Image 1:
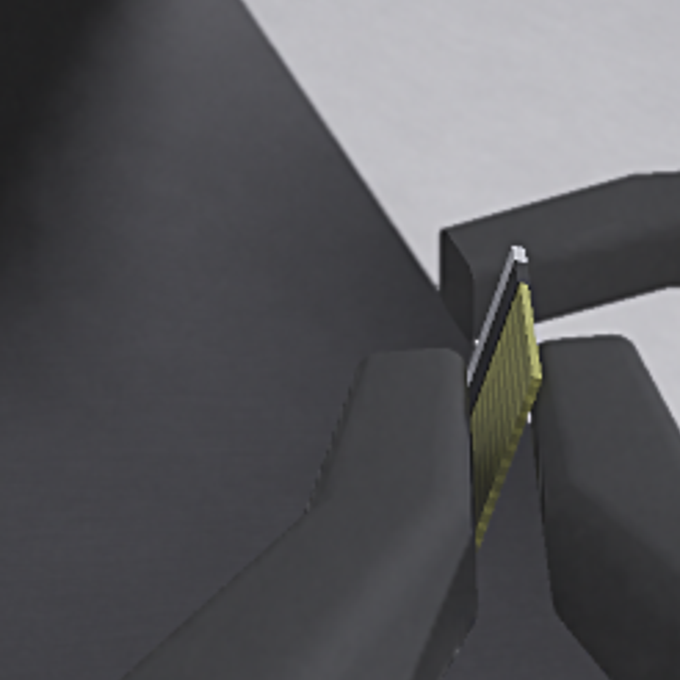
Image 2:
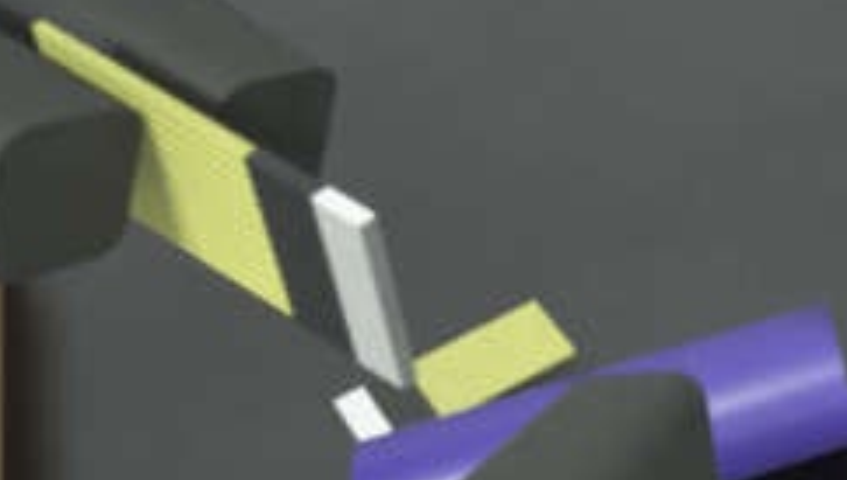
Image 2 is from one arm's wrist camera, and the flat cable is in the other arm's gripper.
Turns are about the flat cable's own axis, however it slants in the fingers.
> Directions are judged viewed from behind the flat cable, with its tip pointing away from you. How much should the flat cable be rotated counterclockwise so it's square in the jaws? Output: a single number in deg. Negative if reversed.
23.2
